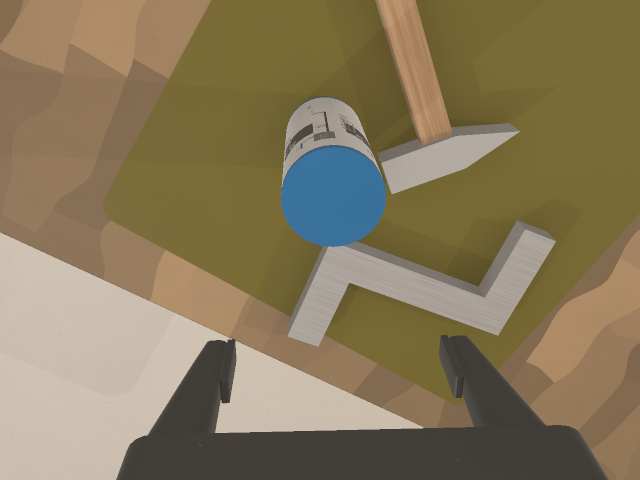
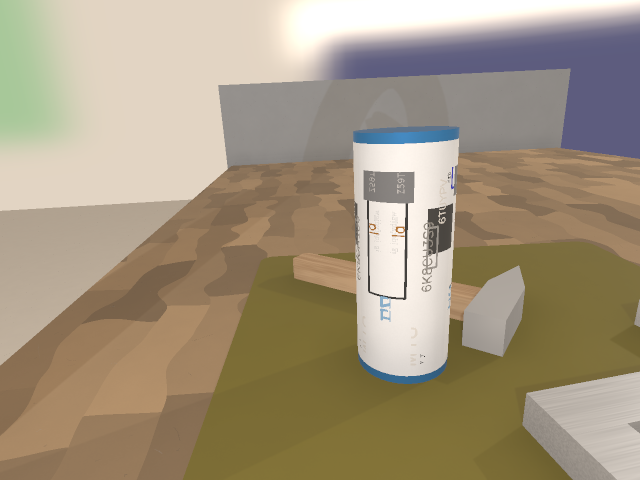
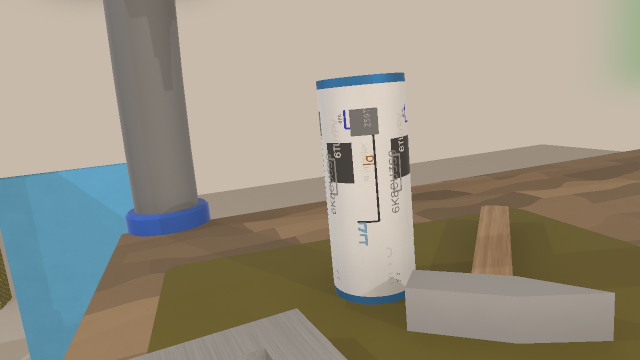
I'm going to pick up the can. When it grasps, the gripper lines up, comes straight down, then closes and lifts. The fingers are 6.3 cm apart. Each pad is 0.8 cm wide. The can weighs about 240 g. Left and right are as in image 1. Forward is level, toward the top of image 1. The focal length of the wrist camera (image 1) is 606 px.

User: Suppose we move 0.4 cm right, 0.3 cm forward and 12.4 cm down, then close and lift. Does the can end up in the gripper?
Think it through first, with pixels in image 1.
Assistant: Open fingertips: (267, 201) and (395, 199)
Their height above the table: 13.9 cm
Way in: clear.
Between the pads: nothing. They close 0.5 cm short of it.
Answer: No
